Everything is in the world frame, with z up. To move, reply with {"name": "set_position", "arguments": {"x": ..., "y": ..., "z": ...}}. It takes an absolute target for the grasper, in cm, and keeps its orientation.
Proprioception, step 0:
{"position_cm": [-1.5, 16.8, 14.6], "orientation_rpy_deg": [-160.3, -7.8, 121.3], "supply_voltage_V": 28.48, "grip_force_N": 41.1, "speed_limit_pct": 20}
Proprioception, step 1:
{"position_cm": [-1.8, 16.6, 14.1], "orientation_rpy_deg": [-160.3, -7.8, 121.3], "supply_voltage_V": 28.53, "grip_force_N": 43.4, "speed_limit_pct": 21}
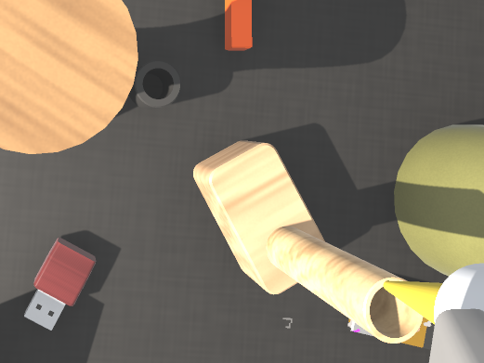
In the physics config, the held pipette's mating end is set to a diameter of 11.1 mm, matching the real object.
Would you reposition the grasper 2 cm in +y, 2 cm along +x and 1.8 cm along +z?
{"name": "set_position", "arguments": {"x": 0.2, "y": 18.6, "z": 15.9}}
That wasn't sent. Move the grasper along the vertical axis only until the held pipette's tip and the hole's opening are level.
{"name": "set_position", "arguments": {"x": -1.8, "y": 16.6, "z": 13.2}}
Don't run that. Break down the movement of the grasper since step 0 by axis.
[-0.3, -0.2, -0.5]
